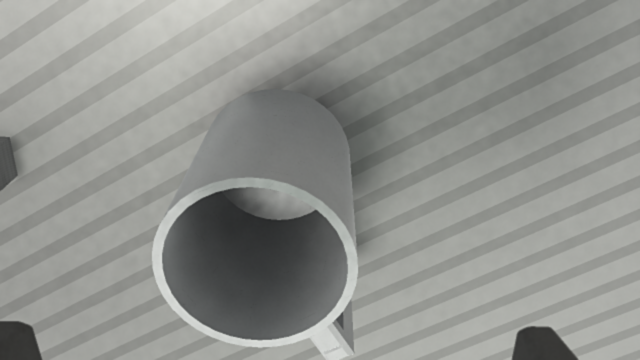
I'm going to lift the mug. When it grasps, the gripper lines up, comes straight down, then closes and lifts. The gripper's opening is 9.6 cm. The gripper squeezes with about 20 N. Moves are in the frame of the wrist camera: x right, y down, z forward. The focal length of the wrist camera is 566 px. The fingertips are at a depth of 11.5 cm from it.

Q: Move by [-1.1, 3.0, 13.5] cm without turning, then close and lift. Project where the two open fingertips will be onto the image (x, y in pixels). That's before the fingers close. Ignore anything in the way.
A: [166, 325] and [383, 327]

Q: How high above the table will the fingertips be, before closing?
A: 6.4 cm

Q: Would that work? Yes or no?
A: Yes

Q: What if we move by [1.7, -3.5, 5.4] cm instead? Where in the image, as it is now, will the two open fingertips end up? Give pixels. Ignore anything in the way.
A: [186, 179] and [508, 181]

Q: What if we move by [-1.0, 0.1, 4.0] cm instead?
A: [77, 309] and [426, 313]
